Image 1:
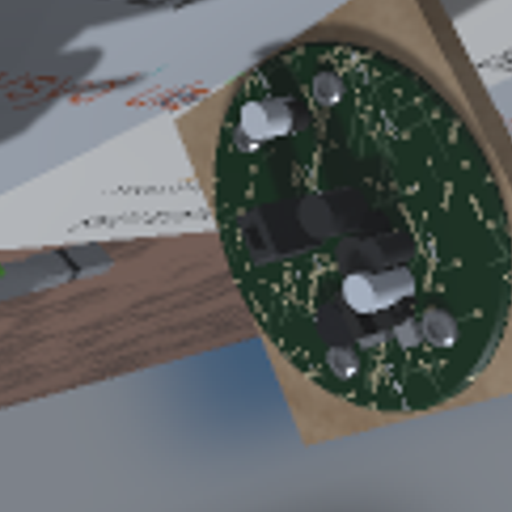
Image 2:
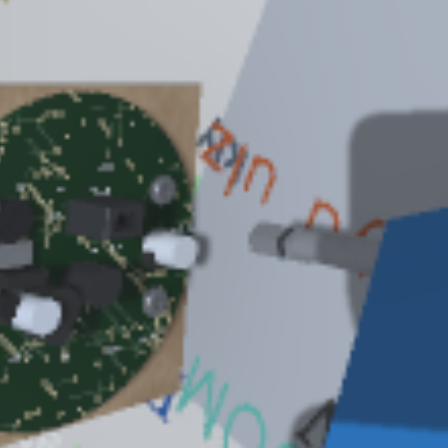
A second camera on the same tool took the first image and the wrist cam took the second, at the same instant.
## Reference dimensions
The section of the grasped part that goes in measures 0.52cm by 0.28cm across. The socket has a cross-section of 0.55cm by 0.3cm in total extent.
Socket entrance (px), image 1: (254,236)
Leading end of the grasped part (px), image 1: (103,258)
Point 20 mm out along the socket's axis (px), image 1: (159,258)
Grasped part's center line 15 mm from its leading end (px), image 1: (22,277)
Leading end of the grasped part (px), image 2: (256,234)
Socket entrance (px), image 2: (126,221)
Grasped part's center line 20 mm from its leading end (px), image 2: (352,253)
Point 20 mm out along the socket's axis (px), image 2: (207,238)
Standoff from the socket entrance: 28.9 mm
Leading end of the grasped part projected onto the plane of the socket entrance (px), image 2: (137,211)
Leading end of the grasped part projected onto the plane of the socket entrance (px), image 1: (243,226)
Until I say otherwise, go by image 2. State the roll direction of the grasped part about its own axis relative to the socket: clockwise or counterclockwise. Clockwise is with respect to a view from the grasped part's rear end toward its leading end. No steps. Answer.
Counterclockwise
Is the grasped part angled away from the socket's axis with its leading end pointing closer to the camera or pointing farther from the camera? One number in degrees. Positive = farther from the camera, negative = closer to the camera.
0.0
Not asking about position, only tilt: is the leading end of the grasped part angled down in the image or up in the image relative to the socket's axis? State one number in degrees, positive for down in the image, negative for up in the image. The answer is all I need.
0.0
